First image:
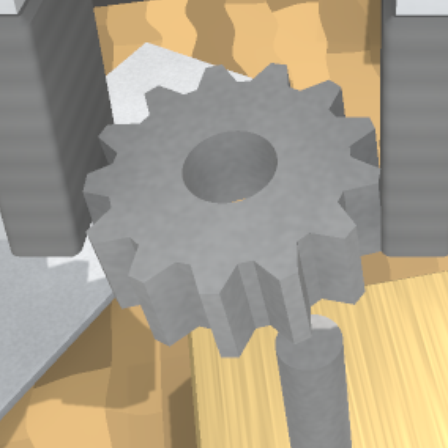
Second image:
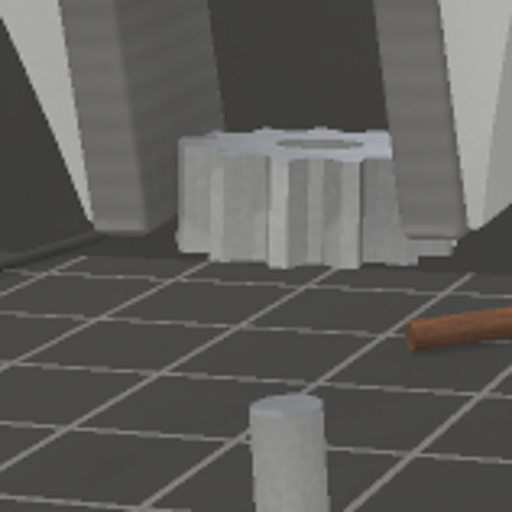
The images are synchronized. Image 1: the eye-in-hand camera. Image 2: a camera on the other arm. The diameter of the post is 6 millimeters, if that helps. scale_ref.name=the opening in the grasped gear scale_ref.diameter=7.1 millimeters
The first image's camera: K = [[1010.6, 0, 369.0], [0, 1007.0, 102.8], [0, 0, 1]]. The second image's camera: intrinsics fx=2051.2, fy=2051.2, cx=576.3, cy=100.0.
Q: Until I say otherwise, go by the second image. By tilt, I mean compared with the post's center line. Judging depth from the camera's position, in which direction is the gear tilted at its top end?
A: Away from the camera's position

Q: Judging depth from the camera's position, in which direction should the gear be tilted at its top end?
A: Toward the camera's position

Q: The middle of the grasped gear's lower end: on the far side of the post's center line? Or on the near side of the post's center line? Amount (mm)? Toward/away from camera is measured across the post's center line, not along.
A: 2.2 mm to the near side

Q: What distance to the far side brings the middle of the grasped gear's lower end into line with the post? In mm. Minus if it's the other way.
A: +2.2
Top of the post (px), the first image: [309, 341]
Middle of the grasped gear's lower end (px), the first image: [247, 232]
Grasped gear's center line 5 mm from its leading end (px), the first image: [236, 192]
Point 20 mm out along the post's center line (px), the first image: [289, 179]
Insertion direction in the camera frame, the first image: [0.03, 0.76, 0.64]
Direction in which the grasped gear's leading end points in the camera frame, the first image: [0.07, 0.70, 0.71]
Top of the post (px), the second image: [286, 405]
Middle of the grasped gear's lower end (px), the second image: [317, 244]
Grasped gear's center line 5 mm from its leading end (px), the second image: [318, 182]
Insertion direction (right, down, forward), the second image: [0.03, 0.99, 0.17]
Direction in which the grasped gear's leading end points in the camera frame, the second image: [-0.03, 1.00, 0.09]
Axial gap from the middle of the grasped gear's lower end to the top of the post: 13.8 mm
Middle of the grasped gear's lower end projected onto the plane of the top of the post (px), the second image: [326, 410]
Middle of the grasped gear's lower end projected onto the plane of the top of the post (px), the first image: [264, 339]
